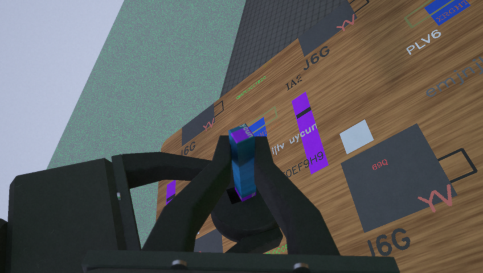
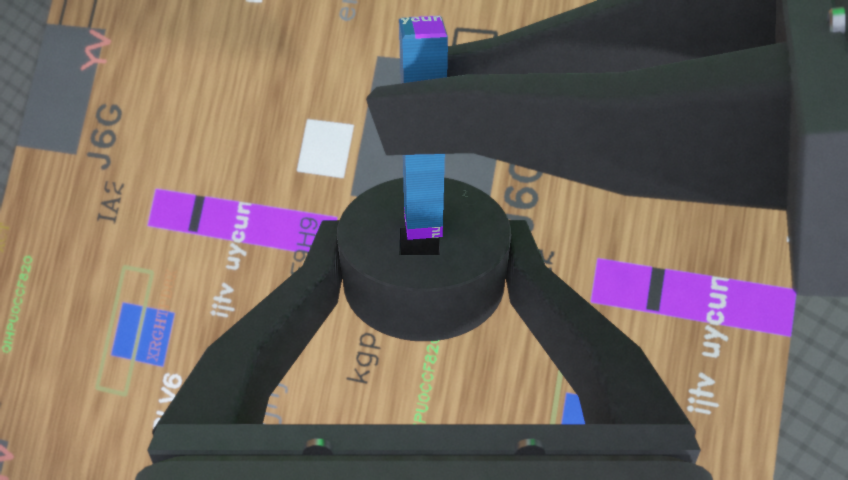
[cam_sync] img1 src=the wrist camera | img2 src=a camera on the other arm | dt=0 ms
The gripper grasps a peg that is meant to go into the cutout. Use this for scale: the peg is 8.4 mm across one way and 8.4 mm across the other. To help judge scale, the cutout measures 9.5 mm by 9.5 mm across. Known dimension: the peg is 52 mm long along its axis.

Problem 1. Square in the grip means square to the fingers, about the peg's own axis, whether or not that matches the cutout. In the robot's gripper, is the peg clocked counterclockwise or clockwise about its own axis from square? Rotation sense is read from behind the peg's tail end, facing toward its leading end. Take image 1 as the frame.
Counterclockwise
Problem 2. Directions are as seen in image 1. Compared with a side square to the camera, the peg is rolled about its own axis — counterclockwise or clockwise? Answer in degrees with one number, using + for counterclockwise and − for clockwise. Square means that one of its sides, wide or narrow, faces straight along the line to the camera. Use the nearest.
24
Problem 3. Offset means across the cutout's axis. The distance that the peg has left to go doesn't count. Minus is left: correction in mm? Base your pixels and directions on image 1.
-4.5 mm
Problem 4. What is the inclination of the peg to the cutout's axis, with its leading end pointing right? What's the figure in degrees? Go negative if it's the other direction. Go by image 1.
2
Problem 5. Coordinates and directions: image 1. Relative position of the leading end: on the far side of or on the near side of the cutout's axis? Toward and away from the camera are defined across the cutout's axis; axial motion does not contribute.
Far side
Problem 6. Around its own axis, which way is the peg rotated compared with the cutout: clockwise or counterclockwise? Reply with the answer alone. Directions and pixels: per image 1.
Counterclockwise
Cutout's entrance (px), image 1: x=237, y=194
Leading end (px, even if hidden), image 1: x=245, y=192
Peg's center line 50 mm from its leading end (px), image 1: x=241, y=134
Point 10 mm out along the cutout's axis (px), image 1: x=236, y=184
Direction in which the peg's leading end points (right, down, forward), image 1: [0.04, 0.62, 0.78]
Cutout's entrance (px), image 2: x=419, y=241
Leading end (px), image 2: x=423, y=228
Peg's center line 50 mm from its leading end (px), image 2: x=422, y=32
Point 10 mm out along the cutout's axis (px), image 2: x=419, y=208
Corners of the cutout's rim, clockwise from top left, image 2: x=400, y=228, x=439, y=228, x=439, y=255, x=399, y=255
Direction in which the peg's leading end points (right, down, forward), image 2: [0.00, 0.72, 0.69]
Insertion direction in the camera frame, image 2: [0.00, 0.74, 0.67]
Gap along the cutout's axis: 0.3 mm
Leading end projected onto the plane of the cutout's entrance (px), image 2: x=423, y=228
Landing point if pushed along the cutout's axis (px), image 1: x=245, y=192
